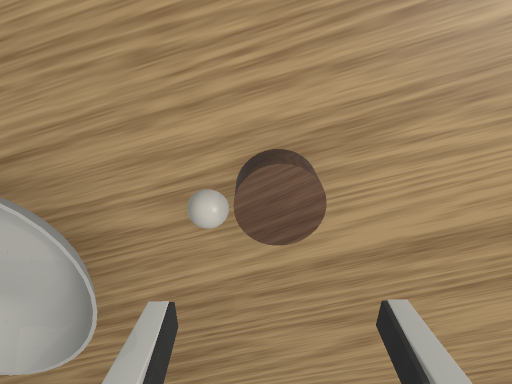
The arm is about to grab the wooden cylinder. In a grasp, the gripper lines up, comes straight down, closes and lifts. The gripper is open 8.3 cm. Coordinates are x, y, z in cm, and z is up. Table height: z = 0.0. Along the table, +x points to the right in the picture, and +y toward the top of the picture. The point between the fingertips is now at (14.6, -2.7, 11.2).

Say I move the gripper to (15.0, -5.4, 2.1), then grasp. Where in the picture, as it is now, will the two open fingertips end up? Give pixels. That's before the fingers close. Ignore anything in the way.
(215, 240) and (331, 240)

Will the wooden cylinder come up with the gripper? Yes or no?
No
